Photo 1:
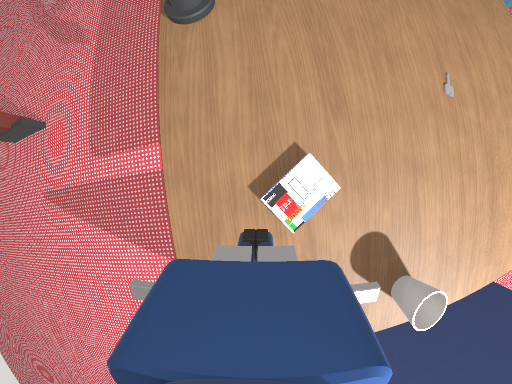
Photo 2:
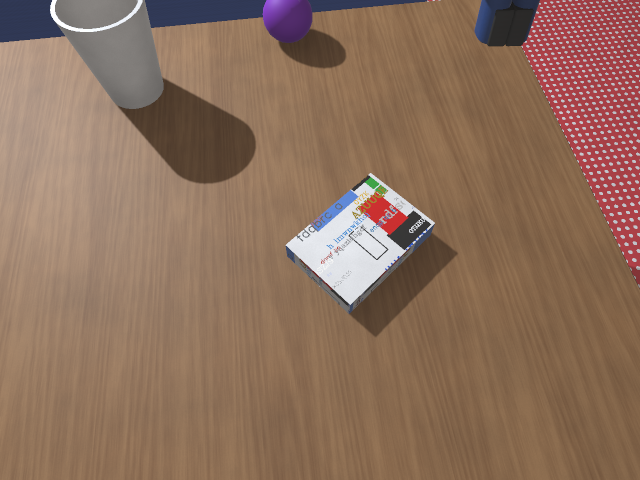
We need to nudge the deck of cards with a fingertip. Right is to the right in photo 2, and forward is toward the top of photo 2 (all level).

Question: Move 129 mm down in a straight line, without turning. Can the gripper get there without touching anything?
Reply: Yes
